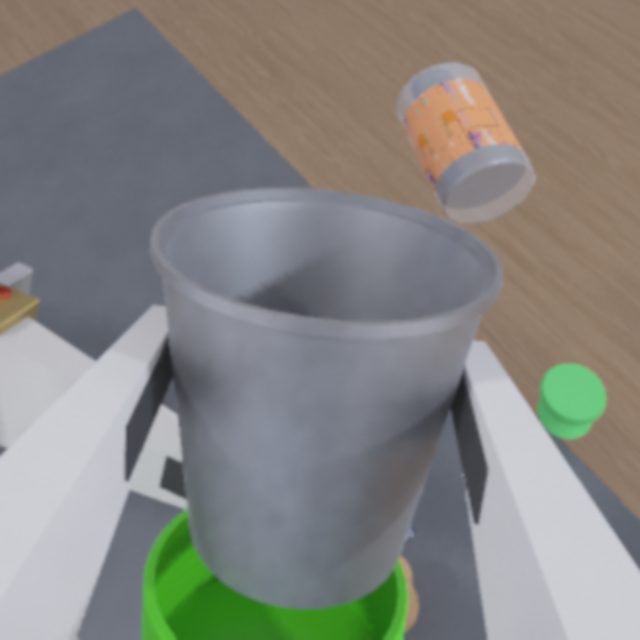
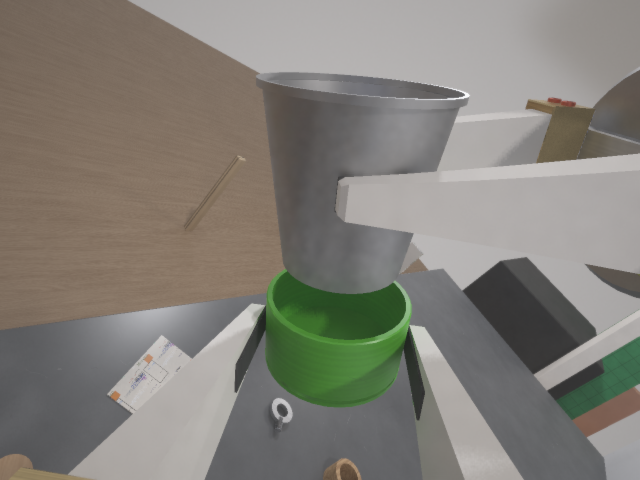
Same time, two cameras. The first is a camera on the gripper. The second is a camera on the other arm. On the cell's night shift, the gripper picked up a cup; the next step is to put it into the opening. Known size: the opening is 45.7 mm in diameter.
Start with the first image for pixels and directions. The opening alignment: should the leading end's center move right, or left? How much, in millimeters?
2.6 mm left
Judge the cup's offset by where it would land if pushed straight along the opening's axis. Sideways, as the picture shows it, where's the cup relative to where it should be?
Too far right
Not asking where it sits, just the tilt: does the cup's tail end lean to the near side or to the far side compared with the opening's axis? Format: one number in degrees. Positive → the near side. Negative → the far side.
-0.3
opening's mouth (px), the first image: (276, 572)
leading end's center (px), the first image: (296, 521)
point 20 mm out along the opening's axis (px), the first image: (285, 484)
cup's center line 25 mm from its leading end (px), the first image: (308, 403)
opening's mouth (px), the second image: (339, 294)
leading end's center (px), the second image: (341, 260)
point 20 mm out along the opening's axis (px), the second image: (345, 242)
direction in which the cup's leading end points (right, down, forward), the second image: [-0.08, 0.89, 0.45]
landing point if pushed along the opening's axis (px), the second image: (337, 290)
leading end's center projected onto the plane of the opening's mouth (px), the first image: (290, 573)
